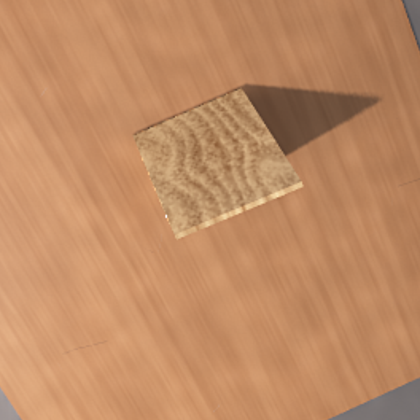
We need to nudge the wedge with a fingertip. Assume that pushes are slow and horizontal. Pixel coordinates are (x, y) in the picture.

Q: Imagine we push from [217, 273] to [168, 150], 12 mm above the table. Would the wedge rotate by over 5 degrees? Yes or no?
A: Yes
